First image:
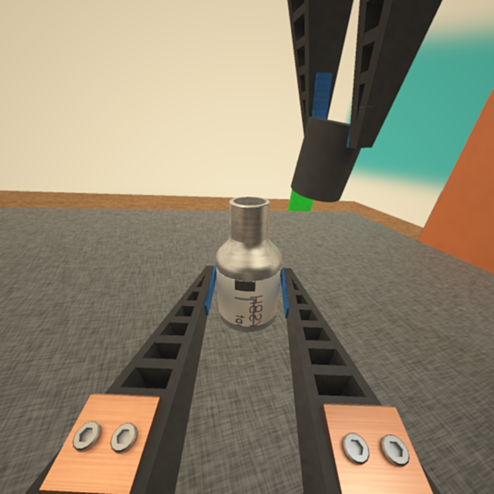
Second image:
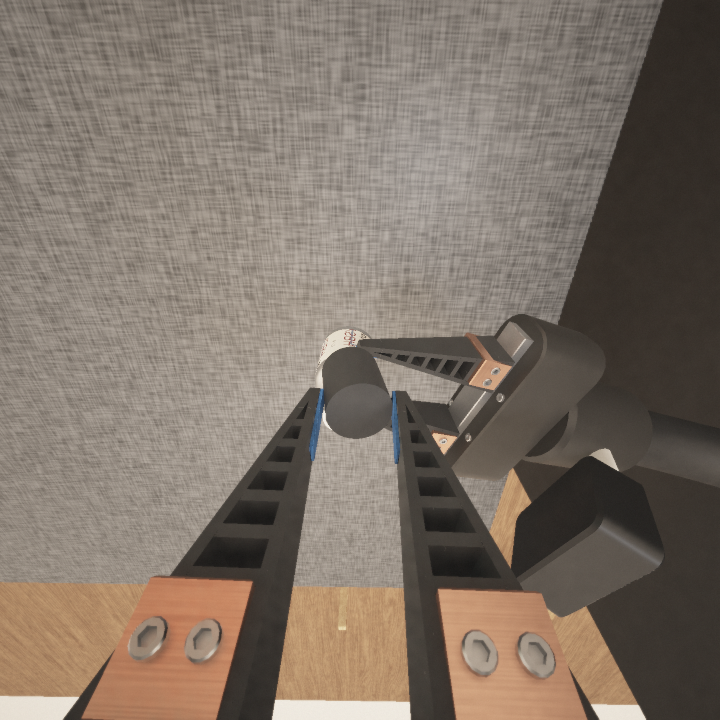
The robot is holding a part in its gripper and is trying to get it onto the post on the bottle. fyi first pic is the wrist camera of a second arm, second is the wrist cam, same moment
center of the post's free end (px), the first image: (249, 201)
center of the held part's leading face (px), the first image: (315, 192)
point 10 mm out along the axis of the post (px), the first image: (250, 176)
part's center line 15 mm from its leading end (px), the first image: (327, 156)
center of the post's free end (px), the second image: (341, 419)
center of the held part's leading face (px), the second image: (350, 371)
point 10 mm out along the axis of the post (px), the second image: (339, 435)
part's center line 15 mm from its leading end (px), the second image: (354, 392)
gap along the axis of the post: 3.2 mm
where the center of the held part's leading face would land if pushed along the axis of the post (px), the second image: (350, 367)
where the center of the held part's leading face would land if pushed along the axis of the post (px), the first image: (313, 199)
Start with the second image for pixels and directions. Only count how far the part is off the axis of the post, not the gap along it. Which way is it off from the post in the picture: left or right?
Right
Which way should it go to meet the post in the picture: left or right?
Left
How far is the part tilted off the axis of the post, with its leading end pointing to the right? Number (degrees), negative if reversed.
-9
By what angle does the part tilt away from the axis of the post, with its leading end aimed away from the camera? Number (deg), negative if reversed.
6
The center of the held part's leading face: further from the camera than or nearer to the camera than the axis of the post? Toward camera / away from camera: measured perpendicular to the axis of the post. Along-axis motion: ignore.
nearer
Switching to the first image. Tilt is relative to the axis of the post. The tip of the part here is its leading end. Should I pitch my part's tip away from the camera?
No.
